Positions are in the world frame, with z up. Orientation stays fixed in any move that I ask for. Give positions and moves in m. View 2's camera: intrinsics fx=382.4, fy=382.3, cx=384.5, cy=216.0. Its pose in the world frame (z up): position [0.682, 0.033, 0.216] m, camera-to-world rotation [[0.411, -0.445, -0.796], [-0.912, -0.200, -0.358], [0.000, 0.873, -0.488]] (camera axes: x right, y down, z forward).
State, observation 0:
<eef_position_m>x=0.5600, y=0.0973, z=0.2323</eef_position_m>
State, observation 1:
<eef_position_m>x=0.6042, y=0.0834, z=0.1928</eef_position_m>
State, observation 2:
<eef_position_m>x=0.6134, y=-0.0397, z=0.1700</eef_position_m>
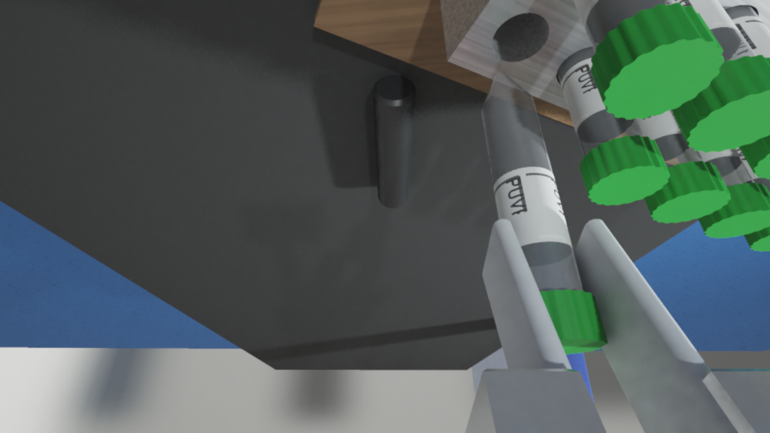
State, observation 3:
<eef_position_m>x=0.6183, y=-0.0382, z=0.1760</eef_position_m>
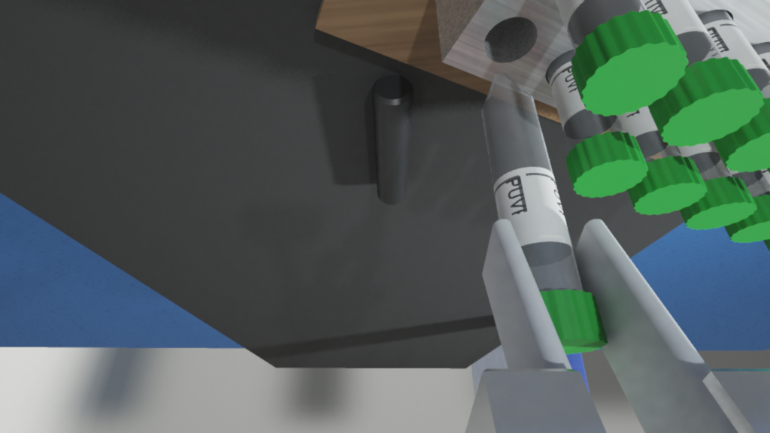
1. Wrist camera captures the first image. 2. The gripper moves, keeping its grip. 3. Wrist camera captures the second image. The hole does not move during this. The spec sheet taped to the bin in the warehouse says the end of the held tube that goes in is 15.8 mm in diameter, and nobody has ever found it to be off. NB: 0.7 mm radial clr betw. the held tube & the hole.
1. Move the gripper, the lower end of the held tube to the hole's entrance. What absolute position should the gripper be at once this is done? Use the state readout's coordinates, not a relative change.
x=0.6248, y=-0.0388, z=0.1654
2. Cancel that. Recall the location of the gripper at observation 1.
x=0.6042, y=0.0834, z=0.1928
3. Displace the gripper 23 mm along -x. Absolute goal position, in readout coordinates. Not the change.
x=0.5953, y=-0.0382, z=0.1760
